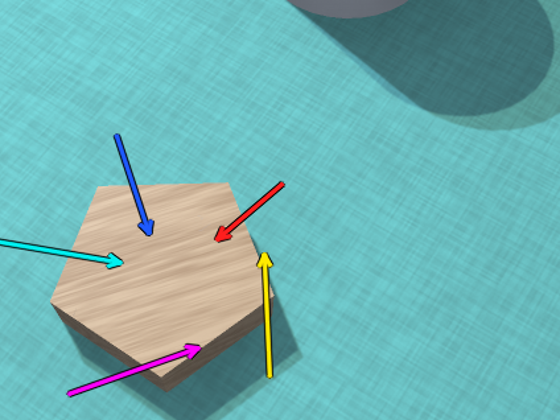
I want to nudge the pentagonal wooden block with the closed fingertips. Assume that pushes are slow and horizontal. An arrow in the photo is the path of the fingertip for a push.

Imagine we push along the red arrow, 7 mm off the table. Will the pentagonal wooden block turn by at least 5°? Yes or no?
No
